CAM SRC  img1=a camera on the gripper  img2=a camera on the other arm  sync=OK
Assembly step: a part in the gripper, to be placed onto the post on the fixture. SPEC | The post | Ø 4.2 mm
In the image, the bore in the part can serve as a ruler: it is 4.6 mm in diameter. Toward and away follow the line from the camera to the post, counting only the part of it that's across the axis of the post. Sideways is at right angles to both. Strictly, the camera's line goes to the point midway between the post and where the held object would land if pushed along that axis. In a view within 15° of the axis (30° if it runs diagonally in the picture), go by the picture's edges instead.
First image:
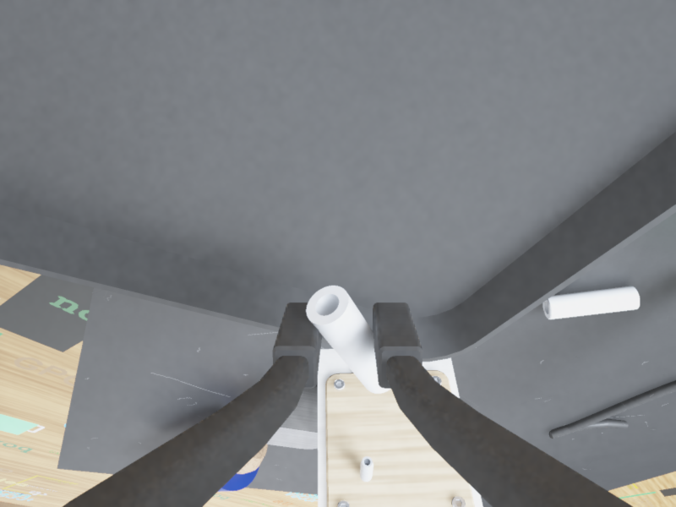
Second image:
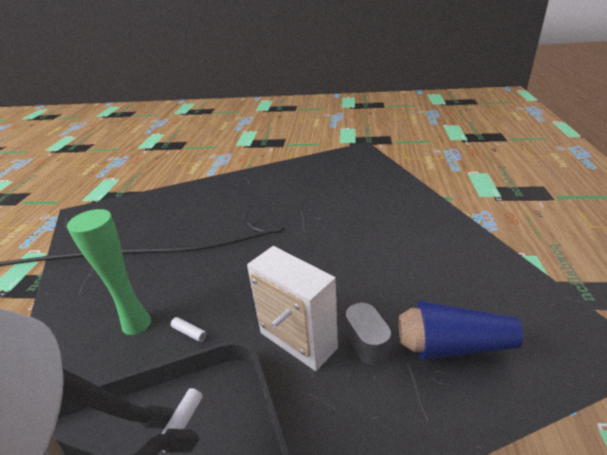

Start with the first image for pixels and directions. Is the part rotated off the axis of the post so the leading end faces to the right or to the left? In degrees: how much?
right, 22 degrees

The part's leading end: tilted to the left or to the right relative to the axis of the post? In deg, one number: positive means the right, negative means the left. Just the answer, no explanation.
22

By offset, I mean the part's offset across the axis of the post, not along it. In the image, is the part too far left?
No

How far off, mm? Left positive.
-0.9 mm

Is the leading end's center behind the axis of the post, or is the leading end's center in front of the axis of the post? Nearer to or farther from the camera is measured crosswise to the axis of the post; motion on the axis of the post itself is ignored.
behind

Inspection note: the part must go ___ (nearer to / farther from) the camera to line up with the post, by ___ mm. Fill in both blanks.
Nearer to, 1.4 mm
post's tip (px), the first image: [367, 461]
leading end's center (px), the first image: [380, 376]
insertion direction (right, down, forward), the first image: [0.02, 0.66, 0.75]
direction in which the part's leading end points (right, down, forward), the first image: [0.39, 0.62, 0.68]
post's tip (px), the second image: [273, 325]
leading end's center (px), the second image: [195, 392]
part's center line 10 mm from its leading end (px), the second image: [185, 410]
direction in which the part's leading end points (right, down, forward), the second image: [0.32, -0.58, 0.74]
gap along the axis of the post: 57.3 mm
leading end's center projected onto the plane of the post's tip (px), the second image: [272, 325]
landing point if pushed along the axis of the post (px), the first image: [370, 457]
